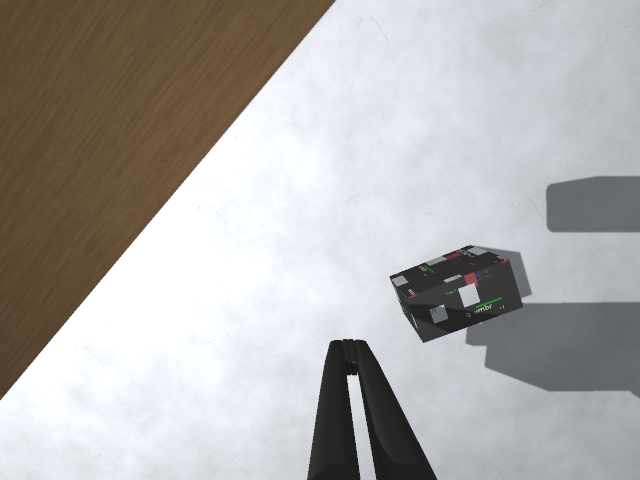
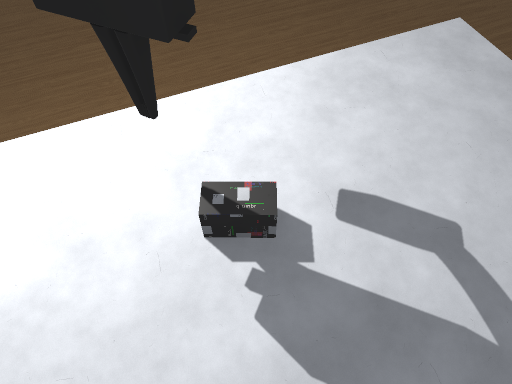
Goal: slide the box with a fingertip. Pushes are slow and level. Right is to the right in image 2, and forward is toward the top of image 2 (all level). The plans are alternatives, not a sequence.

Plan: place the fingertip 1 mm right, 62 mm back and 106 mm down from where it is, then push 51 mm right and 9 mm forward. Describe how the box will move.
It slides along with almost no turn.

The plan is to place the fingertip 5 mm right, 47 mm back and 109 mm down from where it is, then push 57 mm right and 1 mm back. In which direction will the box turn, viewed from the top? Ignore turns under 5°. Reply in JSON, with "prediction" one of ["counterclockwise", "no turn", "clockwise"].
{"prediction": "no turn"}

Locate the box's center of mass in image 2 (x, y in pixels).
(239, 210)
